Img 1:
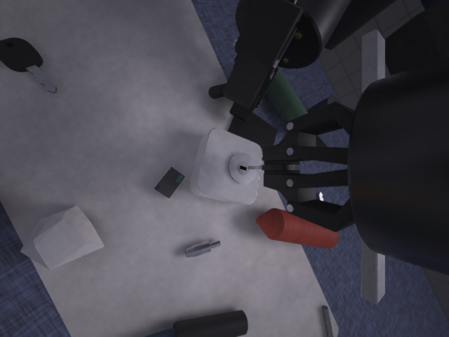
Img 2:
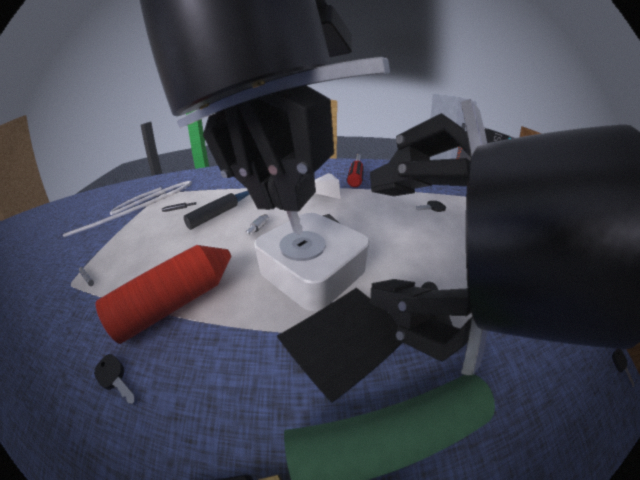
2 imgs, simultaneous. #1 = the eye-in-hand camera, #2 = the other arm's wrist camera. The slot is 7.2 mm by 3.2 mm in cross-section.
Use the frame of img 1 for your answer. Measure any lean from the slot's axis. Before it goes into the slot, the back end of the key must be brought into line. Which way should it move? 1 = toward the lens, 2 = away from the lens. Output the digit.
1
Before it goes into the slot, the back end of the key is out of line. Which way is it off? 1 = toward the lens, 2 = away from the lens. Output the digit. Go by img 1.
2
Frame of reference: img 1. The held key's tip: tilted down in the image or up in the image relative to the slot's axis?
Up
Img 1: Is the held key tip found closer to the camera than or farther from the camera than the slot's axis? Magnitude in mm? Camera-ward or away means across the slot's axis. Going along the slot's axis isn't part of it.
Farther, 1 mm
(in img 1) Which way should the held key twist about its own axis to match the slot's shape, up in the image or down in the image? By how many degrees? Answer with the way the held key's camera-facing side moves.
Unclear from this view: somewhere between 36° up and 2° up. I'd look again from closer, or from another side.
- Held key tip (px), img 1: (248, 167)
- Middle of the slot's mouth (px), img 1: (243, 168)
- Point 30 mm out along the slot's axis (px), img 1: (264, 161)
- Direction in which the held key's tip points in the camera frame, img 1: [-0.56, 0.00, 0.83]
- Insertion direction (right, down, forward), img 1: [-0.43, 0.16, 0.89]
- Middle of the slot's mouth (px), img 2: (302, 243)
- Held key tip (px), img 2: (299, 233)
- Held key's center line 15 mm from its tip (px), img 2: (292, 212)
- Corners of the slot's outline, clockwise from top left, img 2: (296, 244), (304, 239), (308, 241), (299, 247)
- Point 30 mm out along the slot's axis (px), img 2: (299, 199)
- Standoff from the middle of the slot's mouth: 8 mm
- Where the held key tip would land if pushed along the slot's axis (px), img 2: (300, 243)
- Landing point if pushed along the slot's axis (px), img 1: (244, 169)
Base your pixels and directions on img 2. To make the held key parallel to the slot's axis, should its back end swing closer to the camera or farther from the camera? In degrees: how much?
Farther, 2°
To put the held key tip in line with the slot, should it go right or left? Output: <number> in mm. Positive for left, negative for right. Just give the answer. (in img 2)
-1
